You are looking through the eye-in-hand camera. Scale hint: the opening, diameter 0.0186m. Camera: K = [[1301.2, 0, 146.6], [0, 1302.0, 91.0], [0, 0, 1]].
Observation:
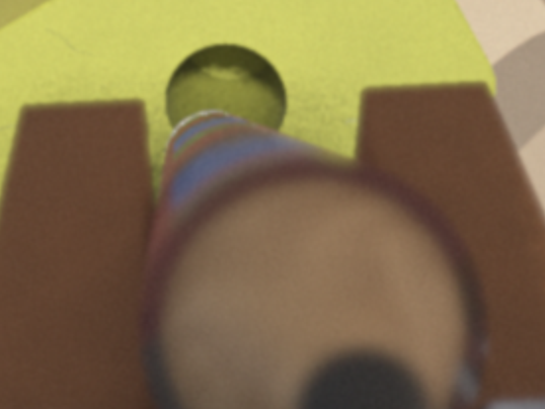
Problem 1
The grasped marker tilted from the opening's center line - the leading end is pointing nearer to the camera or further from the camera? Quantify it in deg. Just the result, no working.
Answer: Further, 18 degrees
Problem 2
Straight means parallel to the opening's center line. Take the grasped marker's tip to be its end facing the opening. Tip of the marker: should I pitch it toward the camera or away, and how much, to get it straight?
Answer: Toward, 18°
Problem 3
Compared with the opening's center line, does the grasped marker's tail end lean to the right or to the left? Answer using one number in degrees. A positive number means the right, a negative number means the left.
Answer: 2
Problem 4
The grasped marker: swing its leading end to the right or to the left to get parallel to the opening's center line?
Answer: Right
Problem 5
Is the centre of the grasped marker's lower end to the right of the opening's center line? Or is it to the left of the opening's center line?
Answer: Left
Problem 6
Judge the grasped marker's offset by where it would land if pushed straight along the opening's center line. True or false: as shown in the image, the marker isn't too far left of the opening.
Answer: False
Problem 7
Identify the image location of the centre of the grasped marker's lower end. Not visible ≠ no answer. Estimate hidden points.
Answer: (212, 158)
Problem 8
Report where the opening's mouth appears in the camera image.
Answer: (225, 102)
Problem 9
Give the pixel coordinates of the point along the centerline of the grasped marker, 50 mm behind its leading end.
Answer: (228, 185)
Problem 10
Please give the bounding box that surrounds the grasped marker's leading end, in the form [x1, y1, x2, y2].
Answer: [172, 118, 253, 199]
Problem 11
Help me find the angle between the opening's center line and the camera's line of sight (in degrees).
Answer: 18 degrees
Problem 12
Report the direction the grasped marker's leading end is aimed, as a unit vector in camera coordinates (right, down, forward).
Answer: [0.02, 0.00, 1.00]
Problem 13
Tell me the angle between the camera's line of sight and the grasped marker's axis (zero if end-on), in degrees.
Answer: 3 degrees
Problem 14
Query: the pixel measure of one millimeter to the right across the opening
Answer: 6.6
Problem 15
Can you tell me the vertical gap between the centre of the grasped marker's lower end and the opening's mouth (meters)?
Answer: 0.023 m
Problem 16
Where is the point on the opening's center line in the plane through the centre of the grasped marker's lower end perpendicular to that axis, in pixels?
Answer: (221, 156)
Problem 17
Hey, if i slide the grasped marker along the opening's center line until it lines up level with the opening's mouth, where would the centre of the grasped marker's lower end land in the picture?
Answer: (217, 104)
